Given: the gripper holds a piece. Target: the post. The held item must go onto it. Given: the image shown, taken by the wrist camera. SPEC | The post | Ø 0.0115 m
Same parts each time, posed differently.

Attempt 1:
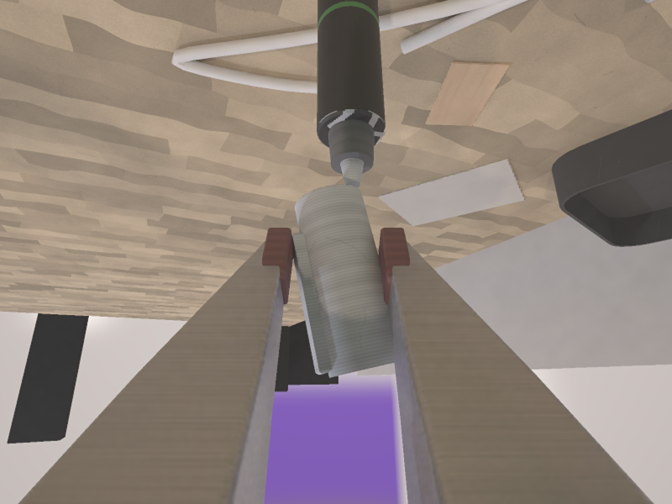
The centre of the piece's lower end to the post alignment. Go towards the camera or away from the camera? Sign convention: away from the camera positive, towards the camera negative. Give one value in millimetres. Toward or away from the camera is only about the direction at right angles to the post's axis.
0.5
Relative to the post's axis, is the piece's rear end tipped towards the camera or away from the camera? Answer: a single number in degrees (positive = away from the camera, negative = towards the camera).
1
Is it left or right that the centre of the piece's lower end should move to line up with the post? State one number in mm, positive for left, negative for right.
-5.8
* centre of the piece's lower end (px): [328, 201]
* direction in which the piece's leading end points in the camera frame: [-0.22, -0.93, 0.30]

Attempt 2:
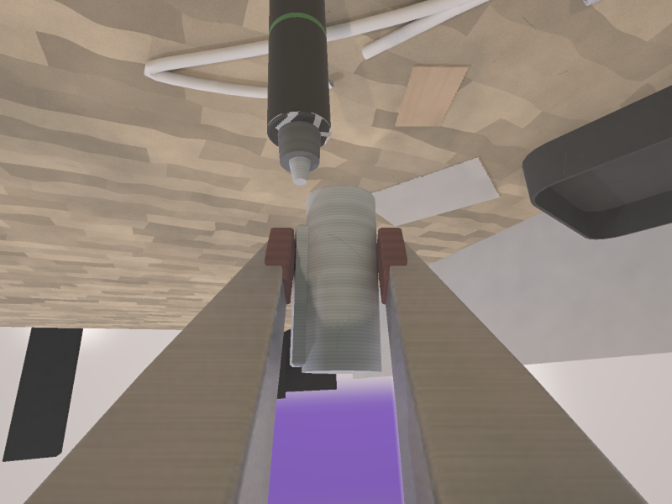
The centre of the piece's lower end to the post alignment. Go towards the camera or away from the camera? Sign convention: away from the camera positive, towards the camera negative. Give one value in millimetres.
6.2
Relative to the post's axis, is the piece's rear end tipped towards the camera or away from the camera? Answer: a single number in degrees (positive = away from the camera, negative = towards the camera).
0
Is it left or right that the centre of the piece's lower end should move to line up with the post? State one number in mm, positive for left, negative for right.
9.8
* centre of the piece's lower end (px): [340, 201]
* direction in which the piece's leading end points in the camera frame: [0.00, -0.94, 0.34]

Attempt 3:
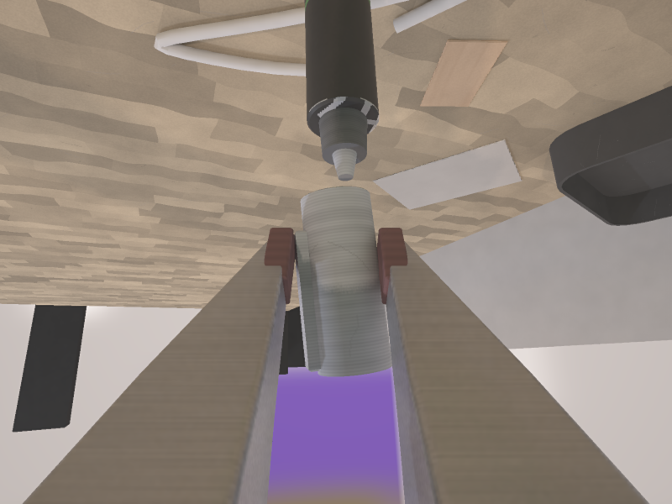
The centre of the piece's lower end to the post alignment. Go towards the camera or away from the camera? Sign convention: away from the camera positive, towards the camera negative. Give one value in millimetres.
-1.8
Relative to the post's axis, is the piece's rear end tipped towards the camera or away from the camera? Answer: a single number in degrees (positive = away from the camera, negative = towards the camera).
8
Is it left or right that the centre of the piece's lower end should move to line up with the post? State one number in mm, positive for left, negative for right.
-2.6
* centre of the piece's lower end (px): [335, 197]
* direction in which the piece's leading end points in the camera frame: [-0.11, -0.98, 0.15]

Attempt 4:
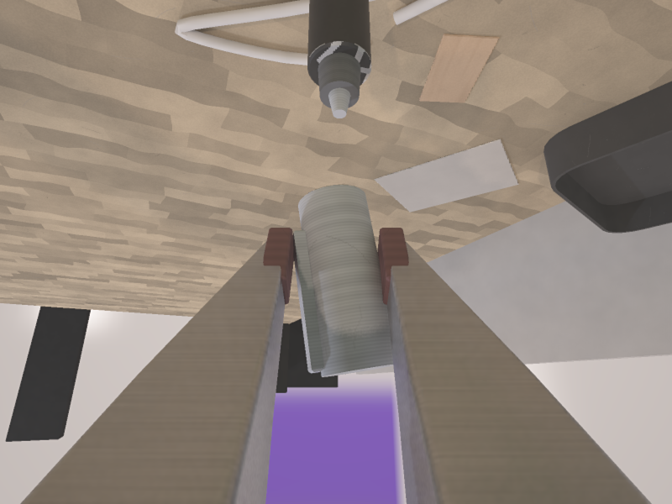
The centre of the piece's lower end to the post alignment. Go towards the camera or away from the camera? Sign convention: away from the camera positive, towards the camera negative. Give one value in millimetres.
0.1
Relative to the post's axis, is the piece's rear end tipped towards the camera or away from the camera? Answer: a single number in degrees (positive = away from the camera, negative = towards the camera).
0
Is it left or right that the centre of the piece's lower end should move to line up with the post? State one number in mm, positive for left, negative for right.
-1.8
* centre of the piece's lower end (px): [332, 201]
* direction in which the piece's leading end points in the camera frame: [-0.16, -0.93, 0.33]

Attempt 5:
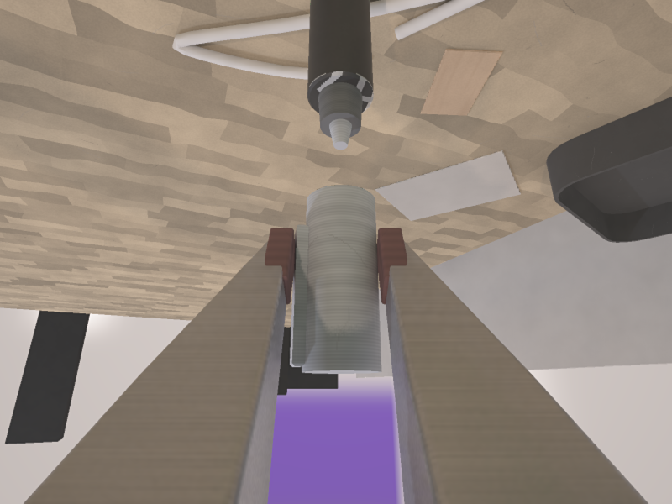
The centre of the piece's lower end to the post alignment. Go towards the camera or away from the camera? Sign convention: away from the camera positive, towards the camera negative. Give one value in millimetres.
0.0
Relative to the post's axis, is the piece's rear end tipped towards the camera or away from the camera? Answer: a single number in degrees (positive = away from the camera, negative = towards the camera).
0
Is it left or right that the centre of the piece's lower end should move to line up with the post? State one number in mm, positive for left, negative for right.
0.0
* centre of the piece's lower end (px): [340, 201]
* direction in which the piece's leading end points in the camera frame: [0.00, -0.94, 0.34]

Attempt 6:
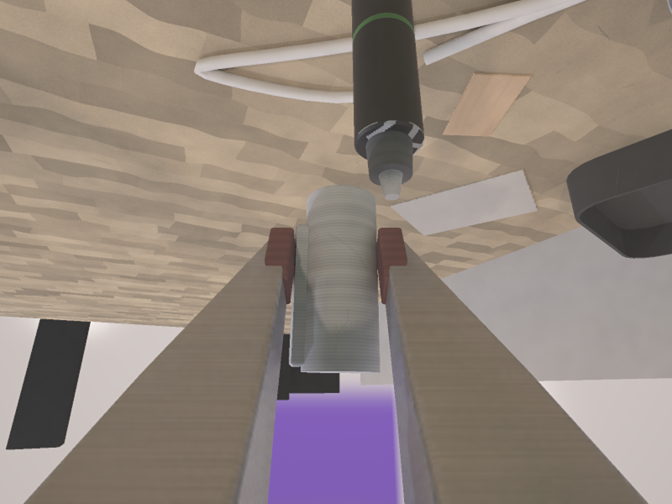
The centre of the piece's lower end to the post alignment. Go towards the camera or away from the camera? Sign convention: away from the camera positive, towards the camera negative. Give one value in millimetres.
1.1
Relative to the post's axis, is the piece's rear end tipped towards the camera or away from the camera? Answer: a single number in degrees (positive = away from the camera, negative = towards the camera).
1
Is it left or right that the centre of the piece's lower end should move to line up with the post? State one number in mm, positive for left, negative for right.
-11.8
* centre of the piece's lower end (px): [341, 200]
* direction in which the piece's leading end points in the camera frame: [0.01, -0.95, 0.32]

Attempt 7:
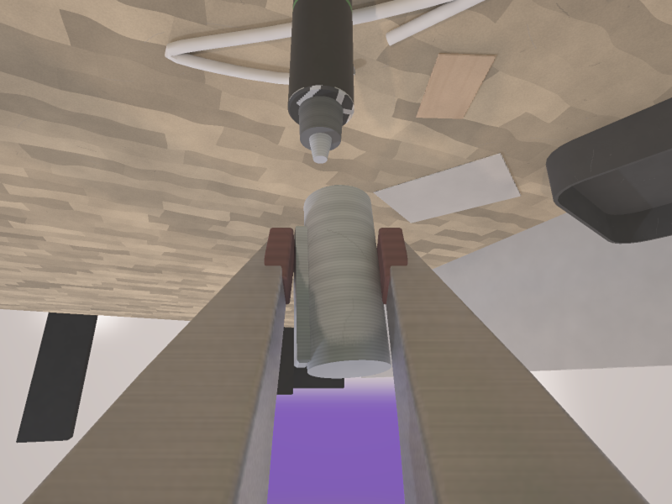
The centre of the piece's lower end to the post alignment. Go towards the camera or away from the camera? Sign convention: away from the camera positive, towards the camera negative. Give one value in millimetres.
-0.8
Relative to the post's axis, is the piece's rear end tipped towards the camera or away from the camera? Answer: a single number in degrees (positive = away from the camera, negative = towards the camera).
-9
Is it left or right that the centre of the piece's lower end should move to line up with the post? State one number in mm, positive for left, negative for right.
4.2
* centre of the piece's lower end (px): [337, 205]
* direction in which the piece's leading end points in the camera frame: [-0.06, -0.88, 0.48]

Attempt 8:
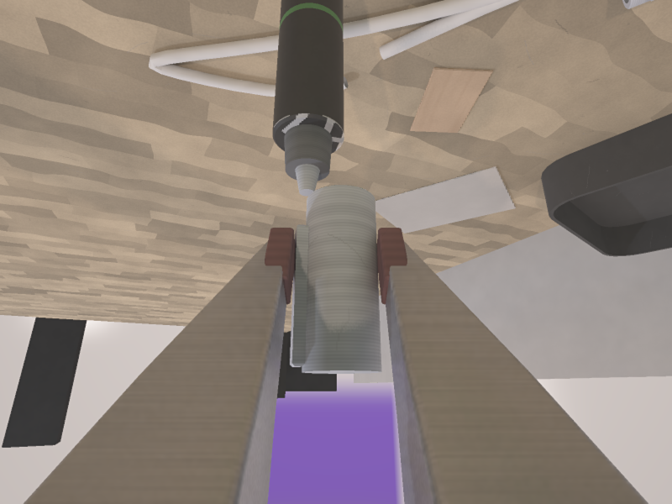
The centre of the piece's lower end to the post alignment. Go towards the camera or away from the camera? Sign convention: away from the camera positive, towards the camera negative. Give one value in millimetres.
-2.4
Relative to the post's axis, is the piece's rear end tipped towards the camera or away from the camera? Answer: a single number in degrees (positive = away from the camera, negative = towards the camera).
0
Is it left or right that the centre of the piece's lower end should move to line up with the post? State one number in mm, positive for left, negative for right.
7.9
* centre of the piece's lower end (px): [340, 201]
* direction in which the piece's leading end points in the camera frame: [0.00, -0.94, 0.34]
